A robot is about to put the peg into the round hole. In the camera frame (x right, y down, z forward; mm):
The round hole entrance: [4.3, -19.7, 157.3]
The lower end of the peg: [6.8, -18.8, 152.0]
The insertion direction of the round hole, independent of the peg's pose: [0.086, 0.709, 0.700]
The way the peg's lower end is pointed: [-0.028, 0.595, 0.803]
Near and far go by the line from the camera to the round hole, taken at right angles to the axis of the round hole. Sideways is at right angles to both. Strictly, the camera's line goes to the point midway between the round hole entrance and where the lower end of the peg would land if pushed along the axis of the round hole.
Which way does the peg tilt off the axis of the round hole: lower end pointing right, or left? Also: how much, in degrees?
6 degrees left
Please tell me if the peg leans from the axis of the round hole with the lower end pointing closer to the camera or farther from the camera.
farther
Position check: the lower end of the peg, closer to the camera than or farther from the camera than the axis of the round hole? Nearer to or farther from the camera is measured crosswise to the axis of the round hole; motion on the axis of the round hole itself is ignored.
closer
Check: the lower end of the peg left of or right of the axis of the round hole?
right
